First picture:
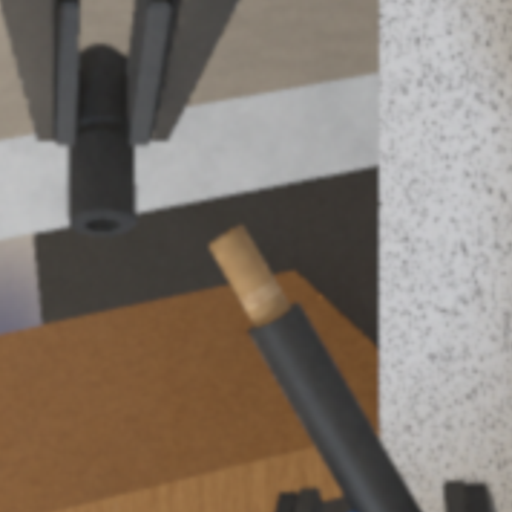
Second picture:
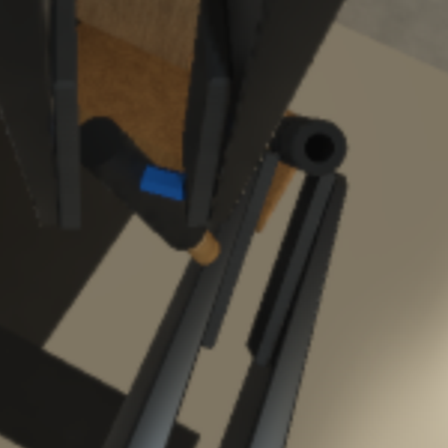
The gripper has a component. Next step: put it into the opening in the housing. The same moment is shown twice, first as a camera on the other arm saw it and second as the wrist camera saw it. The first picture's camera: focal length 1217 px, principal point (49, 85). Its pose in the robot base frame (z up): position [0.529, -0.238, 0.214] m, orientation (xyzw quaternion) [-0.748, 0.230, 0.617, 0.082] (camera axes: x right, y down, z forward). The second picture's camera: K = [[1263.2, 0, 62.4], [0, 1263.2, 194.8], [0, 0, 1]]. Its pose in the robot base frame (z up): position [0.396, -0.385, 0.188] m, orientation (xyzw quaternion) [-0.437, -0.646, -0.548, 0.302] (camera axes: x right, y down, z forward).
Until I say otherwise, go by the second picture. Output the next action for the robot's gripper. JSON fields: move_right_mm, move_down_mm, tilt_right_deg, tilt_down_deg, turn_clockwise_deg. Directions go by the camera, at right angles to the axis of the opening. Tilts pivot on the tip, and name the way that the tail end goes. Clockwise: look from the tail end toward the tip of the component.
{"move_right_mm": 17.4, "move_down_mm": -14.3, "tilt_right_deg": 23, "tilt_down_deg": 25, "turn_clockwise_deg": 0}
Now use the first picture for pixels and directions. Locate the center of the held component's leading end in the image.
(225, 234)
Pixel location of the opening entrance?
(102, 225)
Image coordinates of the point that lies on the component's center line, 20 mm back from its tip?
(324, 404)
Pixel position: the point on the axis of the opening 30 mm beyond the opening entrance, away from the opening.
(107, 480)
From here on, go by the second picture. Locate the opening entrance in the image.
(319, 147)
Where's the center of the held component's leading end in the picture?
(206, 250)
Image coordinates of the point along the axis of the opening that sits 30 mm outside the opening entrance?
(365, 161)
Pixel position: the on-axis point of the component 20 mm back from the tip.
(159, 204)
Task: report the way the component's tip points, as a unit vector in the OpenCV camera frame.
[0.40, 0.34, 0.85]
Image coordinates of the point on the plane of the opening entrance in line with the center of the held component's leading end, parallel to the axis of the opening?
(200, 243)
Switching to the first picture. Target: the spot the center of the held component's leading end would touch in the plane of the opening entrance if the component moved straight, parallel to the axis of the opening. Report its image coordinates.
(220, 164)
